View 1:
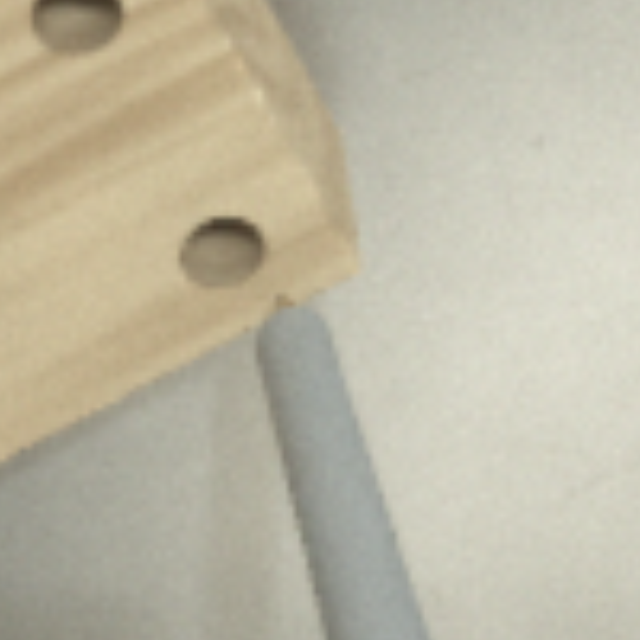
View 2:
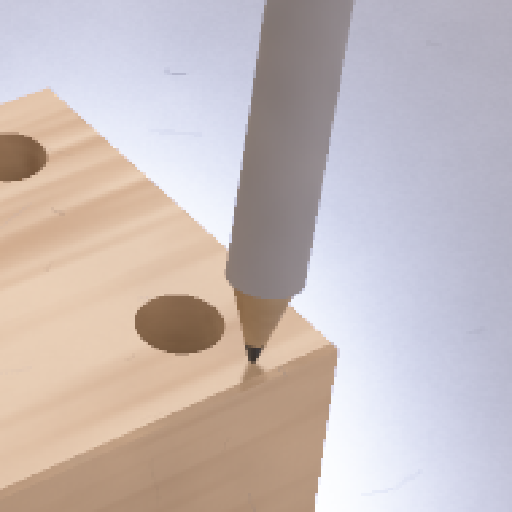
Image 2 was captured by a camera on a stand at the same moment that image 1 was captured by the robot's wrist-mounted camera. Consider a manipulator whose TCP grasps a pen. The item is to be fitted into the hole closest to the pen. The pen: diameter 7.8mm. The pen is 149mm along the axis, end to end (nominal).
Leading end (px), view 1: [280, 298]
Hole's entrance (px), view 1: [222, 253]
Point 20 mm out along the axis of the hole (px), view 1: [227, 370]
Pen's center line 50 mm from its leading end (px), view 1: [357, 568]
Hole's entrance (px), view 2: [179, 323]
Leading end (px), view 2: [252, 361]
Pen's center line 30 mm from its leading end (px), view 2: [295, 87]
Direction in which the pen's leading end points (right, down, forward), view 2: [-0.07, 0.85, 0.51]
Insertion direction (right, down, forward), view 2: [0.00, 0.77, 0.64]
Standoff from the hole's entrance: 0.2 mm
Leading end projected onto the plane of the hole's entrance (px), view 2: [252, 362]
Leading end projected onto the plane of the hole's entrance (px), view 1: [280, 297]
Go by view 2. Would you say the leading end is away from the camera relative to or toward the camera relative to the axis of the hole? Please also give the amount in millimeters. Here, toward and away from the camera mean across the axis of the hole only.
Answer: Toward, 4.8 mm
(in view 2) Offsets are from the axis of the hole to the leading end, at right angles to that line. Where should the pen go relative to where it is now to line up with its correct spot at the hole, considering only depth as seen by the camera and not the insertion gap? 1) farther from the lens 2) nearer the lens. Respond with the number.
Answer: 1
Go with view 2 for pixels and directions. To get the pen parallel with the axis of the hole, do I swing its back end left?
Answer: Yes
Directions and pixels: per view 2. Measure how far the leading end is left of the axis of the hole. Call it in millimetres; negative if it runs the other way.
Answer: -7.6
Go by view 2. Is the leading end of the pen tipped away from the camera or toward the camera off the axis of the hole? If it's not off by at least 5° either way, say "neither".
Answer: Toward
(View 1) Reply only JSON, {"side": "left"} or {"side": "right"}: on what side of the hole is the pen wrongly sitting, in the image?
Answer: {"side": "right"}
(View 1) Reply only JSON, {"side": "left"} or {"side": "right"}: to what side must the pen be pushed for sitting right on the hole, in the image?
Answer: {"side": "left"}
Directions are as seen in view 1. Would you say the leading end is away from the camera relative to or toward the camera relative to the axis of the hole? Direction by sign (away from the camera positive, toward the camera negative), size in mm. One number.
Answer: 6.8
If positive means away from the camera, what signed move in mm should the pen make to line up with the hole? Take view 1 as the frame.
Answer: -6.8 mm
